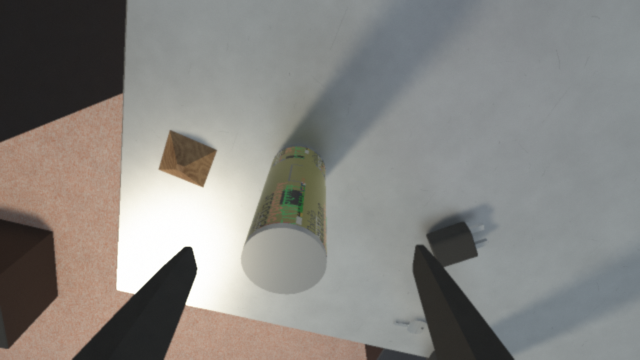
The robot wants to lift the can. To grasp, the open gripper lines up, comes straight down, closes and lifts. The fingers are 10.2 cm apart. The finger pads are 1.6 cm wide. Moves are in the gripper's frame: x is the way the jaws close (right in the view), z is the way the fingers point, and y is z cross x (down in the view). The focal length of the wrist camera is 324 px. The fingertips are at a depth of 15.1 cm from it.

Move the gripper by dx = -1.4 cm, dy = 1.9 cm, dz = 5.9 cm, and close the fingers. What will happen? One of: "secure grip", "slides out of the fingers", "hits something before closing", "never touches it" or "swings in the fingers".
secure grip

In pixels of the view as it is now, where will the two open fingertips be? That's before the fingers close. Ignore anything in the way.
(210, 220) and (366, 219)

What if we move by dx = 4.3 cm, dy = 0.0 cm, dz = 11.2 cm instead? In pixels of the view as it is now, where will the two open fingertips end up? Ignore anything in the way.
(301, 160) and (433, 158)

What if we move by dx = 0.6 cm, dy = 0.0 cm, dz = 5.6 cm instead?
(236, 197) and (400, 195)

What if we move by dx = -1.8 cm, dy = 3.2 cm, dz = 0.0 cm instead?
(172, 306) and (371, 305)

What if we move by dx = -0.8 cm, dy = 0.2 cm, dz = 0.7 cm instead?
(185, 251) and (393, 249)
